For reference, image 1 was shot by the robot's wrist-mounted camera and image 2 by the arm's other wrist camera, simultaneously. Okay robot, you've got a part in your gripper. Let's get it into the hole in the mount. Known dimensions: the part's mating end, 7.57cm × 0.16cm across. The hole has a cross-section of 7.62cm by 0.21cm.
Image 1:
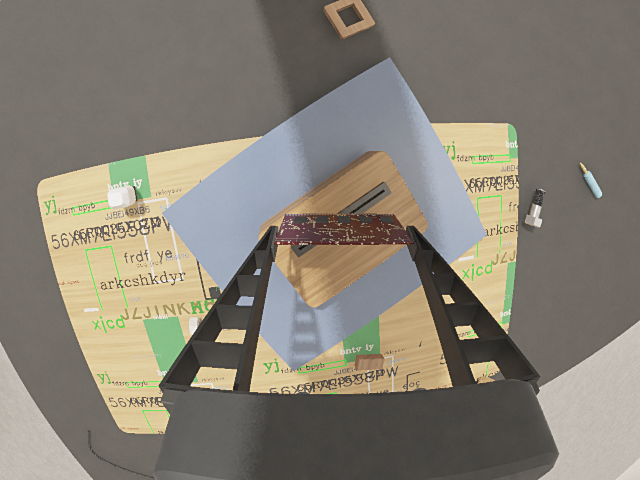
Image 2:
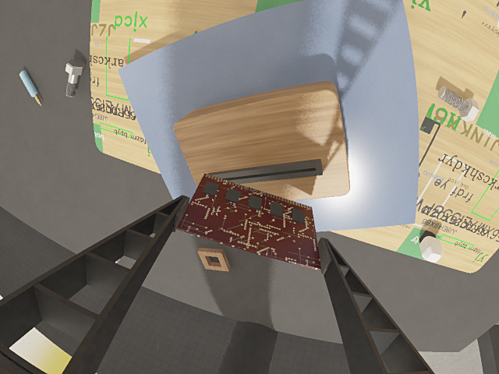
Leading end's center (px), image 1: (339, 214)
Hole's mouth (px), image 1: (342, 219)
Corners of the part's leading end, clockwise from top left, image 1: (287, 213), (391, 213), (391, 215), (287, 215)
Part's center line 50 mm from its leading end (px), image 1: (344, 239)
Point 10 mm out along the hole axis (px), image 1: (344, 222)
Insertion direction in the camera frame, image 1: [-0.14, -0.23, 0.96]
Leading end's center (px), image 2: (259, 191)
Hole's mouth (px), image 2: (260, 175)
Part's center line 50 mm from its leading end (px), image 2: (252, 242)
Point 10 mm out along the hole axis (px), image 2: (256, 183)
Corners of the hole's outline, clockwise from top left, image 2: (212, 179), (313, 167), (314, 170), (213, 182)
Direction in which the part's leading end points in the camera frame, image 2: [0.10, -0.50, 0.86]
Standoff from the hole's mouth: 9.7 mm
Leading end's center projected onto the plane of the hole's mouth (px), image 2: (262, 183)
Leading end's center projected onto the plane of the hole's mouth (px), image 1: (337, 212)

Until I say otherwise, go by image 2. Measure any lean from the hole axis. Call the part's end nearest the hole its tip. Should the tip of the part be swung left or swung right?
It should be swung right.

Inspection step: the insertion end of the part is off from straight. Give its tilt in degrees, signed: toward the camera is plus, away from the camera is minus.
-6°

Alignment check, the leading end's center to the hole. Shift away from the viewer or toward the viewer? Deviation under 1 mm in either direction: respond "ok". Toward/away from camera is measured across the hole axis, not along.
Toward

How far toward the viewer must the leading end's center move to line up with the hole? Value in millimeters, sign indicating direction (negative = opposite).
5.3

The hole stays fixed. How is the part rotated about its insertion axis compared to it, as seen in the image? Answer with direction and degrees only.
clockwise 33 degrees

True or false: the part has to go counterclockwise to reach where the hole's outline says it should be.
True.

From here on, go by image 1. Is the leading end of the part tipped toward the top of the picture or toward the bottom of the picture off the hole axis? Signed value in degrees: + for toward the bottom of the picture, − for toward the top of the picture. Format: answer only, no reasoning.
-6

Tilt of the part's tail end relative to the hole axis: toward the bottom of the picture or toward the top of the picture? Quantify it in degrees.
Down, 6°

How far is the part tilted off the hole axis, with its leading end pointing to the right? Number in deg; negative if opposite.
9

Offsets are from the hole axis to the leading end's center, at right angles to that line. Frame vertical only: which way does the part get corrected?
Toward the bottom

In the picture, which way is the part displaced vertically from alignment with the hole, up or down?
Up
